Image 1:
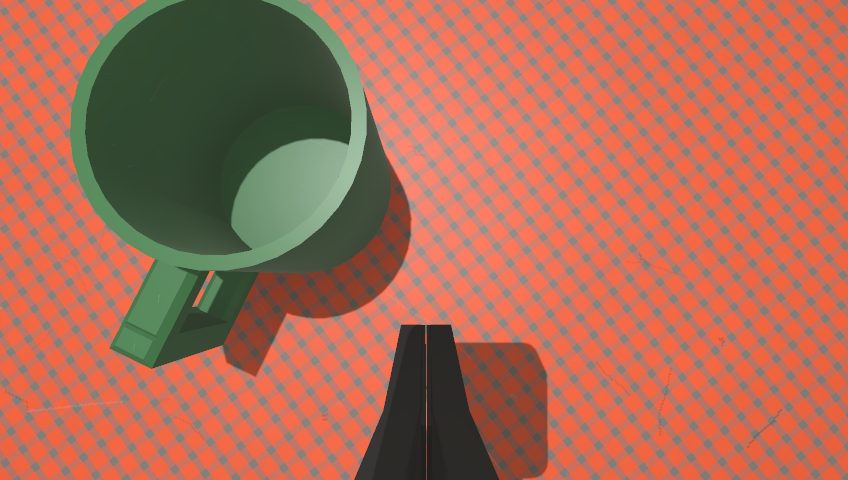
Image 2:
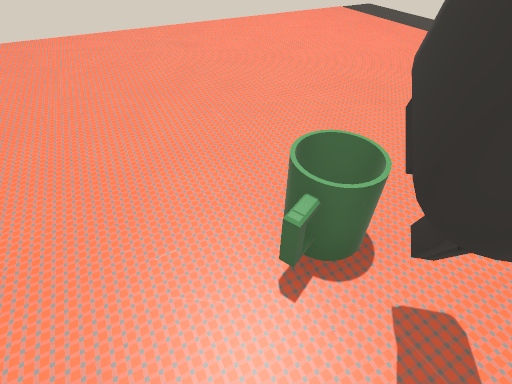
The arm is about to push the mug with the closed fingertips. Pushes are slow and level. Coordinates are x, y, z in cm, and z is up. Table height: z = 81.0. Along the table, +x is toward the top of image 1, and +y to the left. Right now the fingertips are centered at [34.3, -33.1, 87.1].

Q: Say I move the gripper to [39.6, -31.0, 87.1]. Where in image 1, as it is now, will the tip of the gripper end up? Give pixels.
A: [347, 148]

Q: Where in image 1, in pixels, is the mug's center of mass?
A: [268, 183]

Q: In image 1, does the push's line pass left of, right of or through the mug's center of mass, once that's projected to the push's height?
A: Right of it

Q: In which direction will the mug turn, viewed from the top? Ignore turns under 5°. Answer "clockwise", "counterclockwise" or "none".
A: counterclockwise
